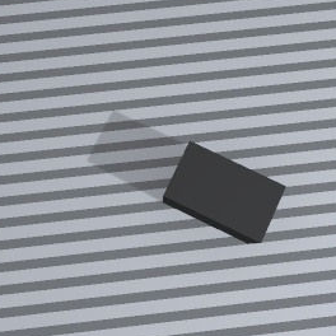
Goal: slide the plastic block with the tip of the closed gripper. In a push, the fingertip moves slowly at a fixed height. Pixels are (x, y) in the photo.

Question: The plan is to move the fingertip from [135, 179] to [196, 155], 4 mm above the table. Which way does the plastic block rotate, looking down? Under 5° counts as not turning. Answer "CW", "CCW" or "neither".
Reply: CW
